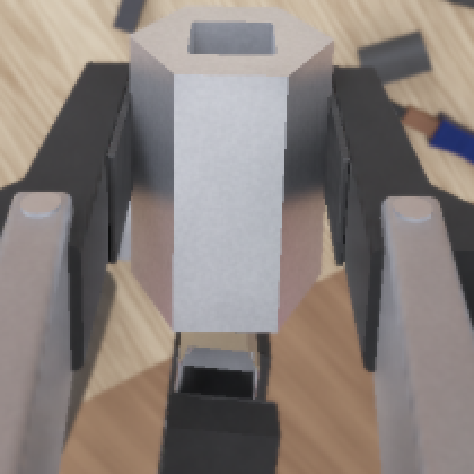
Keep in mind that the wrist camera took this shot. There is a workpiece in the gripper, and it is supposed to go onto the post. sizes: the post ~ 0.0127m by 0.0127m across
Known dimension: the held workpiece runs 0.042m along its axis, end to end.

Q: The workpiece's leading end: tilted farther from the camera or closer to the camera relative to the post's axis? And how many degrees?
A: 13.0° farther
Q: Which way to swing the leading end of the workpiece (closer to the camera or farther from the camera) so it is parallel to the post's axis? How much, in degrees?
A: 13.0° closer
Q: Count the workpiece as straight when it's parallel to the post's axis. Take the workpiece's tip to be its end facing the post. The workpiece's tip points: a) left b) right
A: b
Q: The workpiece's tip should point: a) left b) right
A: a
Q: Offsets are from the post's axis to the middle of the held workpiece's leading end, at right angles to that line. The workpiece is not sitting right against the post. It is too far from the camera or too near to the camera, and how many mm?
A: Too far from the camera, by 2.1 mm.
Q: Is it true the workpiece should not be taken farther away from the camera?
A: Yes
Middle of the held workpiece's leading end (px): (226, 275)
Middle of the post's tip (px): (220, 335)
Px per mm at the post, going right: 6.2
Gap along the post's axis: 9.0 mm
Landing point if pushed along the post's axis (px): (219, 328)
